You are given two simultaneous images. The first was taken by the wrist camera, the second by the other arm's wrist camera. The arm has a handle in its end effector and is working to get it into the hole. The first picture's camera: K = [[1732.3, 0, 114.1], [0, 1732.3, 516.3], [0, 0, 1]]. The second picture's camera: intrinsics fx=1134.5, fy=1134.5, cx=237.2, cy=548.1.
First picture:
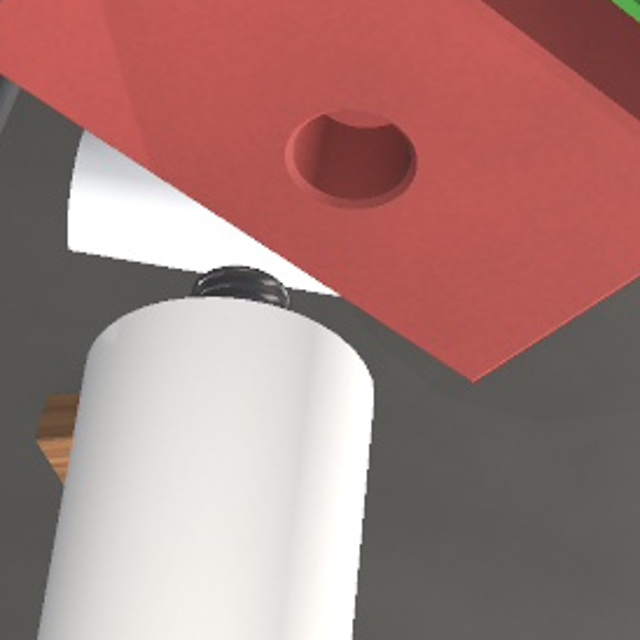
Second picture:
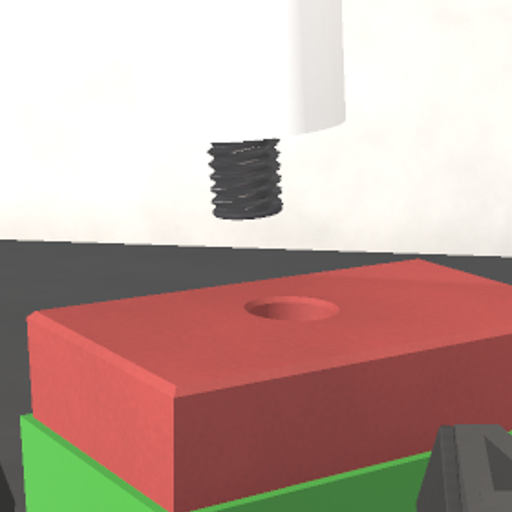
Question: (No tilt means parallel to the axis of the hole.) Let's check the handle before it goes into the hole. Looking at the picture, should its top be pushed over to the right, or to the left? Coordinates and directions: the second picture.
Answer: Right
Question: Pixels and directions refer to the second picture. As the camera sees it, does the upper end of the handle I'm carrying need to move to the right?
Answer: Yes
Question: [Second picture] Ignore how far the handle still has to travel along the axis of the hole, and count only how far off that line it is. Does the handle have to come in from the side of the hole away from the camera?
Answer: Yes
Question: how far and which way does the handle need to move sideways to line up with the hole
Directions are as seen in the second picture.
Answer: 6 mm right
